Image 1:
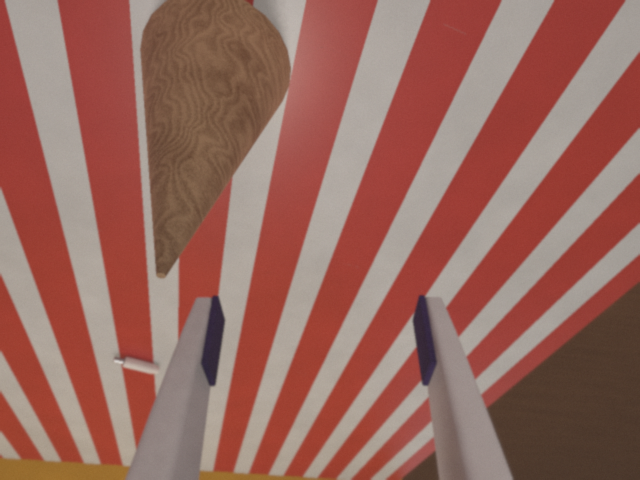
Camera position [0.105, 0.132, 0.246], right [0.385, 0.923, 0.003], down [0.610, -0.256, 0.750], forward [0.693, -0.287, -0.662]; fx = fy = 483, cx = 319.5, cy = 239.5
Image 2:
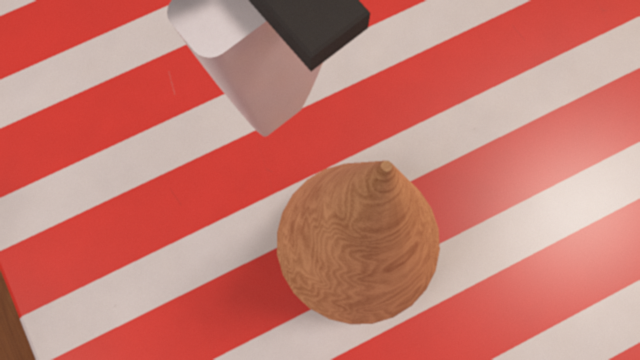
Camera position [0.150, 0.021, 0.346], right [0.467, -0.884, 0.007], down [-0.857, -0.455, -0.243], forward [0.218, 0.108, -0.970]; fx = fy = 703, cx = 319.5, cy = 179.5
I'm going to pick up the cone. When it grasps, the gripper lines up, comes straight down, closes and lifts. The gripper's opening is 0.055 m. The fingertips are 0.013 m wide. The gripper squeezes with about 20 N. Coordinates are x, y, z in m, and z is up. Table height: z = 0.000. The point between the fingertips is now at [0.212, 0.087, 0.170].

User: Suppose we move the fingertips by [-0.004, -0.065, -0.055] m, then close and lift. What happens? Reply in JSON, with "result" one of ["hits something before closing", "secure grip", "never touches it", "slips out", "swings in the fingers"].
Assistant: {"result": "secure grip"}

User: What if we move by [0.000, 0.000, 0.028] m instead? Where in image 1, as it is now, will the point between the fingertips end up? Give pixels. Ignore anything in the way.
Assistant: [319, 402]

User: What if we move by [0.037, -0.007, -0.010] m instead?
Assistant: [342, 341]
